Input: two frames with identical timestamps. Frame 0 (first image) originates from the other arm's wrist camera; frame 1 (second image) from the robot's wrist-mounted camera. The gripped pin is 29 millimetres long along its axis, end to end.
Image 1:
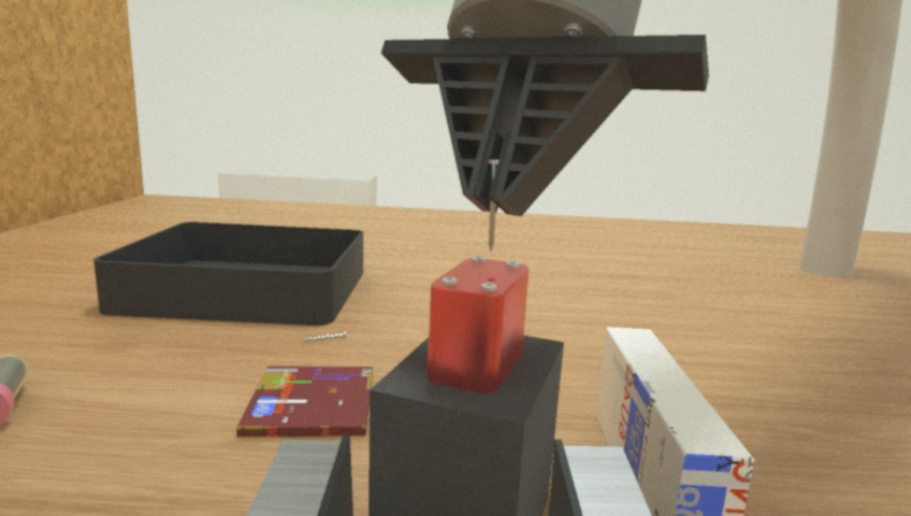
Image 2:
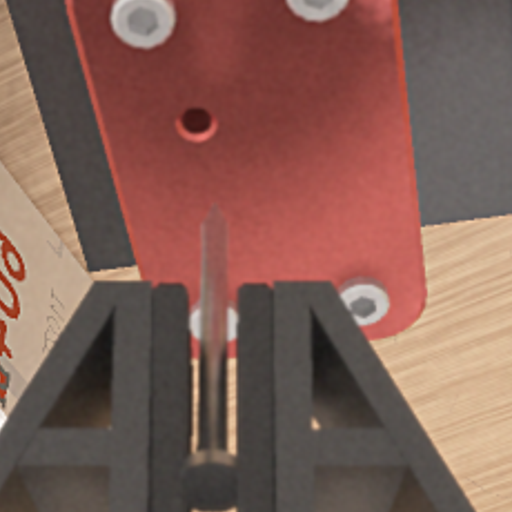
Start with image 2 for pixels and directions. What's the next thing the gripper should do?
Swing the gripped pin's back end 2° further from the camera, pivoting on its leading end. Move the gripped pin 2 mm to the left and 1 mm nearer to the camera. Then push it straight in.
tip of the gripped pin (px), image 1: (490, 252)
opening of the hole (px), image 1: (491, 279)
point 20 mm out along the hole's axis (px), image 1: (495, 217)
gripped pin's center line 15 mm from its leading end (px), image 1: (493, 205)
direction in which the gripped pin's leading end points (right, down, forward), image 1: [-0.02, 0.96, 0.29]
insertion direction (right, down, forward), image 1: [-0.05, 0.97, 0.25]
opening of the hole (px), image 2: (196, 123)
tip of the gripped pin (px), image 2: (215, 204)
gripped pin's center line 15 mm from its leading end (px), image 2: (213, 333)
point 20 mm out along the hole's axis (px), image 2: (191, 290)
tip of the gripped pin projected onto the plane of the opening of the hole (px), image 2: (216, 138)
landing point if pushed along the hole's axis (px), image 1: (489, 277)
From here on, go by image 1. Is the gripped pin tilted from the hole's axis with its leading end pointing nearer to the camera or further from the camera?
further
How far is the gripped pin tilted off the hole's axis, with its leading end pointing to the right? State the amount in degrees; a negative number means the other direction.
1
